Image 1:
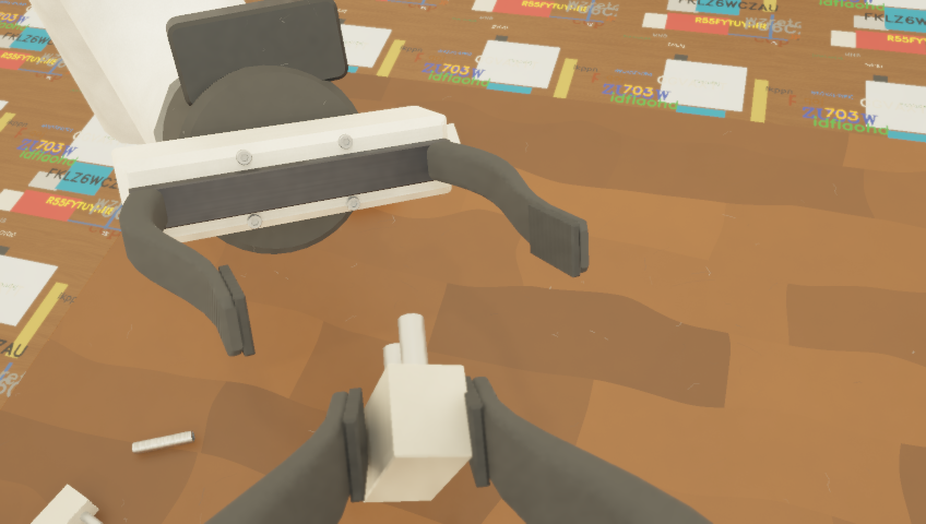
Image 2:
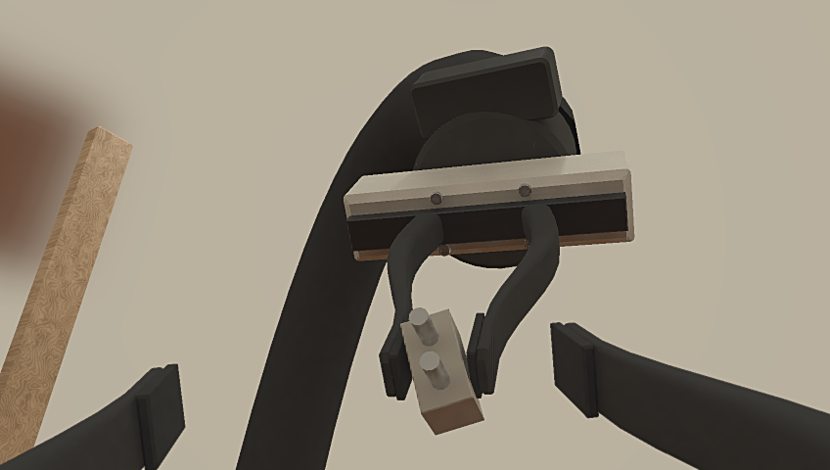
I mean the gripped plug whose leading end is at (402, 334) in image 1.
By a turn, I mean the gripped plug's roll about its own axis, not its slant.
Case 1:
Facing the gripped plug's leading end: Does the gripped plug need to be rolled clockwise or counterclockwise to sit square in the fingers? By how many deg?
16° clockwise
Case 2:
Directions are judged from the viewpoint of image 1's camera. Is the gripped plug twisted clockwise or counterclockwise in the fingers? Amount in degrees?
16° clockwise
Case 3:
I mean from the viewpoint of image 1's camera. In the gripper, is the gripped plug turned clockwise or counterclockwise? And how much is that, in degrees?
16° clockwise
